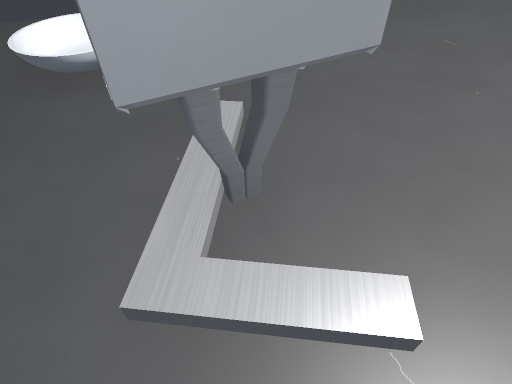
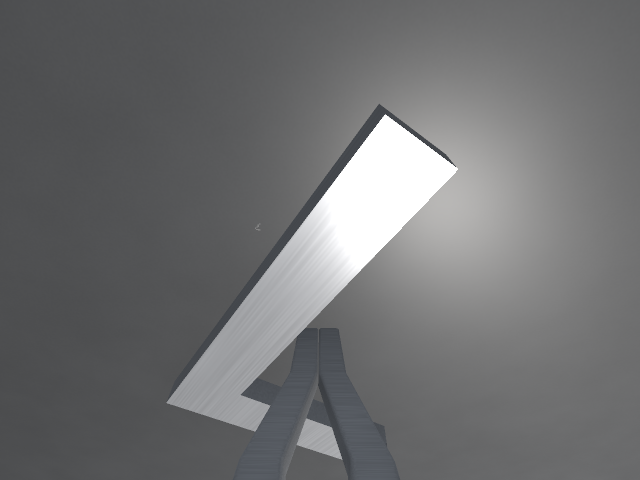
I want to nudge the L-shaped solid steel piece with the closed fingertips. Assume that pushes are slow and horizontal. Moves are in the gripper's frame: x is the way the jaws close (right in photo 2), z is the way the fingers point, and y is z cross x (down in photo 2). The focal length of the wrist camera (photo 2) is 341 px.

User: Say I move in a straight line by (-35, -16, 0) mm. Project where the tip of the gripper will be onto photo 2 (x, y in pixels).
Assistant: (230, 309)

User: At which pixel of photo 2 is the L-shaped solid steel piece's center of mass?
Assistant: (288, 356)

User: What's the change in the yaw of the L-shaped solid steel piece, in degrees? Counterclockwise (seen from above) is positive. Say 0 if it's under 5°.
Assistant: 17

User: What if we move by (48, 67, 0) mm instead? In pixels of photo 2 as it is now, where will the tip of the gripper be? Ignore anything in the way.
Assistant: (407, 420)

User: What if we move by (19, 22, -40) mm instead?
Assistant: (369, 465)

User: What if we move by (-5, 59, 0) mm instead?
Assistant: (308, 411)

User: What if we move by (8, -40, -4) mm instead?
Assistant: (341, 269)
